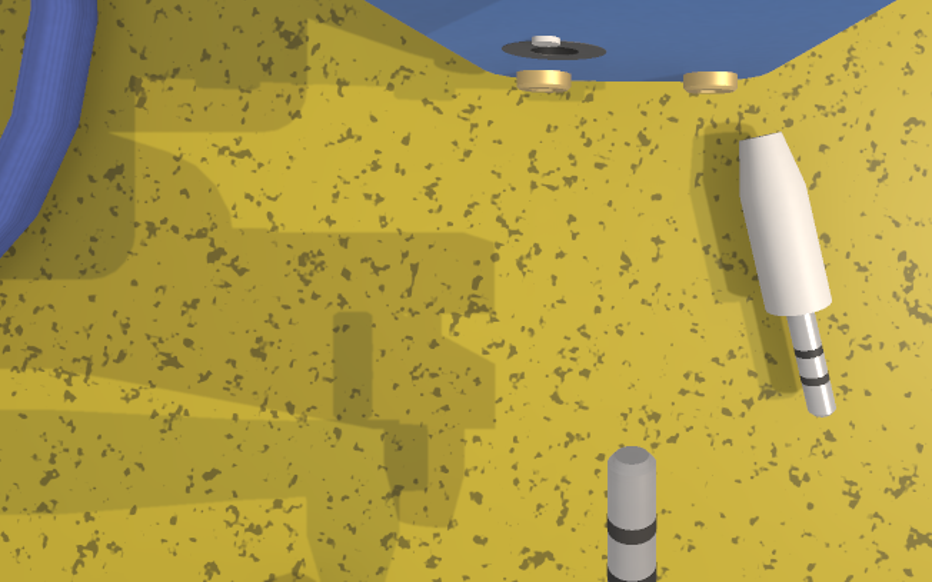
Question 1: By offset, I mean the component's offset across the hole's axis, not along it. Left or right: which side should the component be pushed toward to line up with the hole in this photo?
left
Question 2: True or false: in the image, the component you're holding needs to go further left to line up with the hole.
True
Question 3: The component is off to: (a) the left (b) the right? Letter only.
b
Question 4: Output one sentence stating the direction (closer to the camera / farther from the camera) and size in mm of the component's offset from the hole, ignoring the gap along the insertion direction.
The component is 4.7 mm closer to the camera.
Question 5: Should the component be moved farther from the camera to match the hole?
Yes
